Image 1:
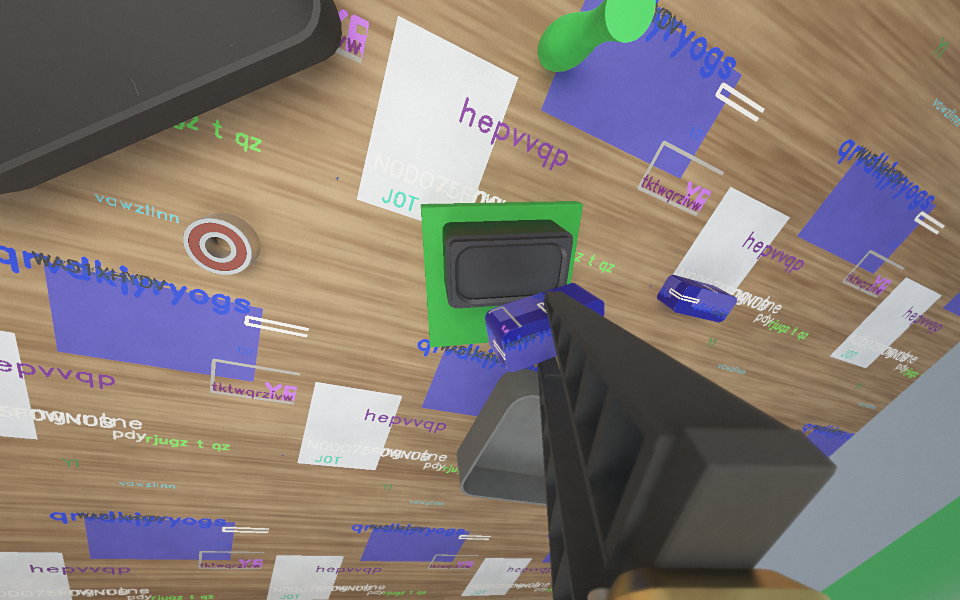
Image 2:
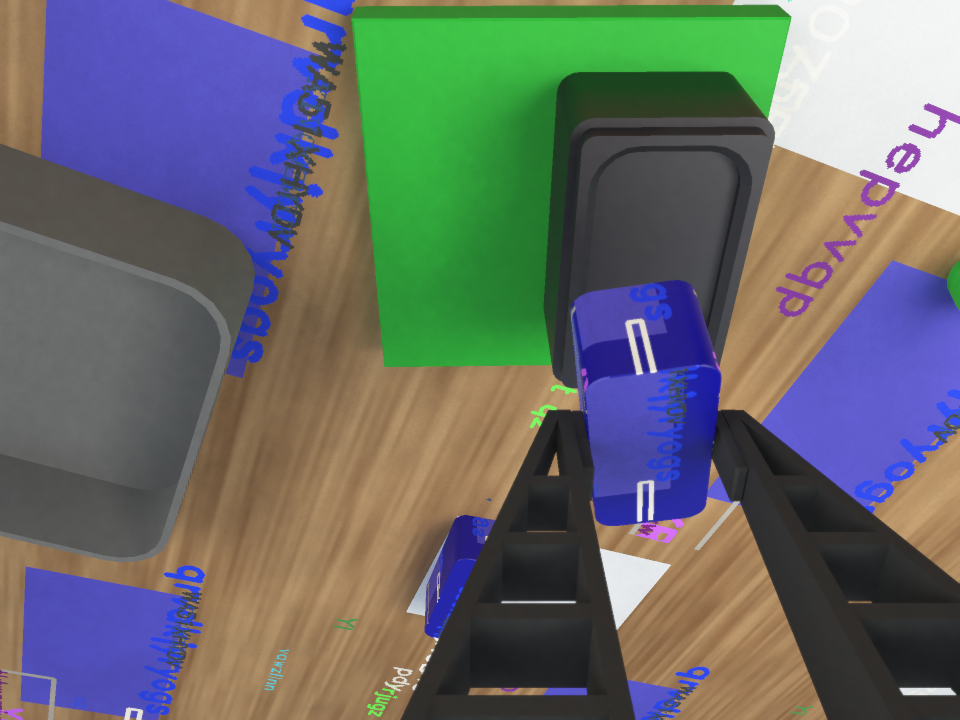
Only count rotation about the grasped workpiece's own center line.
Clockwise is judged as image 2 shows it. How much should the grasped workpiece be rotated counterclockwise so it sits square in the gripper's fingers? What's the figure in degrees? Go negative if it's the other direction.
-8.8
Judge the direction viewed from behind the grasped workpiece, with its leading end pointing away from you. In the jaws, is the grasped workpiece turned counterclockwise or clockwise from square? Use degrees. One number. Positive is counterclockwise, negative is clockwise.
8.8
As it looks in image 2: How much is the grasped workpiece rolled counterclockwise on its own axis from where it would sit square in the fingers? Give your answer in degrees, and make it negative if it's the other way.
8.8
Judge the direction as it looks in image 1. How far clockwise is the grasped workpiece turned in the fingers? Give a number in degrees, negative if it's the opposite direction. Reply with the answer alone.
-8.8
